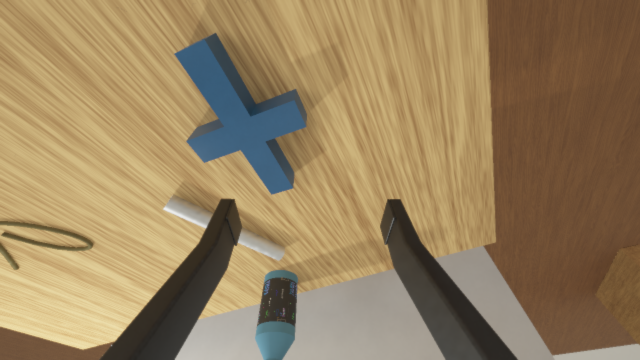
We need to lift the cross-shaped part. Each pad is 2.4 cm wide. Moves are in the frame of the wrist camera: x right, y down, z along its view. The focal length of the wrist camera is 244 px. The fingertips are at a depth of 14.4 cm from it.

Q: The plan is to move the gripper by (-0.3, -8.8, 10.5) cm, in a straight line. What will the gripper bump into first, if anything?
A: The cross-shaped part

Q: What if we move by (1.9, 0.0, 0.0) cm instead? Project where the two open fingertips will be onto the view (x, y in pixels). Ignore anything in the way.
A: (270, 213) and (414, 213)

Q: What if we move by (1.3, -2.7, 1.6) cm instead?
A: (267, 168) and (397, 168)
